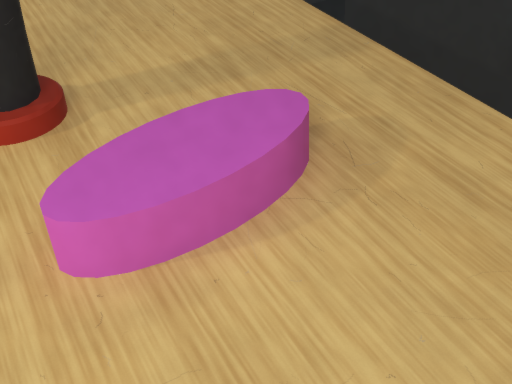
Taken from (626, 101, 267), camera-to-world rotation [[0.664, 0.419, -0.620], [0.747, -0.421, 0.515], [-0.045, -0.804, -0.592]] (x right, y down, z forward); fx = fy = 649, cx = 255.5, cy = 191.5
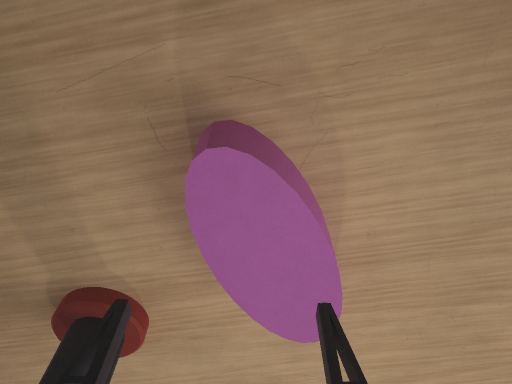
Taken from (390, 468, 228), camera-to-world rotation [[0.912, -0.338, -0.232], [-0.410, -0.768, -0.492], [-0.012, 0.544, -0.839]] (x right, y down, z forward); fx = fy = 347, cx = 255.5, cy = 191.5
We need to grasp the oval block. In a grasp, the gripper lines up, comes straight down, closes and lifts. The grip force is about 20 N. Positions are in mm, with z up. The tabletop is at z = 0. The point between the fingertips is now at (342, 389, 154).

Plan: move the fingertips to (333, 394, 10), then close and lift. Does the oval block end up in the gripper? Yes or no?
No
